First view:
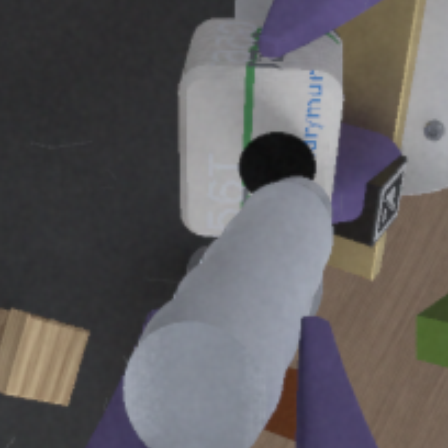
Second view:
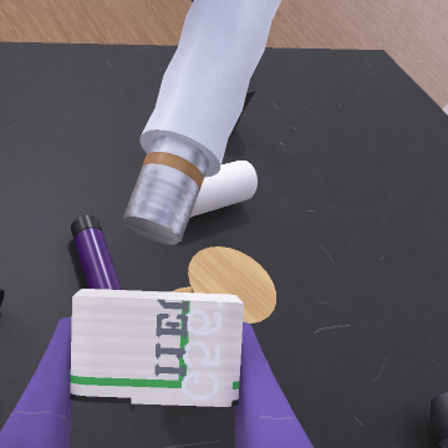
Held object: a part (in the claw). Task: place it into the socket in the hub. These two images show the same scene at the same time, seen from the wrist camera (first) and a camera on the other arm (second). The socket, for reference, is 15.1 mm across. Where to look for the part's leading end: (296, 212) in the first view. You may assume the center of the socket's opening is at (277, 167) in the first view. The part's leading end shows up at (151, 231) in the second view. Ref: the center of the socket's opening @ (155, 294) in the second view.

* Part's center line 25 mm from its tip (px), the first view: (276, 249)
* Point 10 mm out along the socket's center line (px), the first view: (274, 195)
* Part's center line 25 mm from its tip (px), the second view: (191, 123)
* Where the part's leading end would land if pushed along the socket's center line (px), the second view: (149, 292)
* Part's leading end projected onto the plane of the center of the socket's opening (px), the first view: (298, 175)
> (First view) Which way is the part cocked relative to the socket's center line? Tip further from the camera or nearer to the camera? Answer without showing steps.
Further
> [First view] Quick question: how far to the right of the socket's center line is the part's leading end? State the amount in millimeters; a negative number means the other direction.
4
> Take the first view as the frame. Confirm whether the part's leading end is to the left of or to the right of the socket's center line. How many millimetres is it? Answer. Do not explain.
4 mm right
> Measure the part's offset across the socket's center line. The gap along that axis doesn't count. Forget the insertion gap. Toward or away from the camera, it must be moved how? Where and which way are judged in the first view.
Toward the camera
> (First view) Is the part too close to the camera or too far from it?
Too far
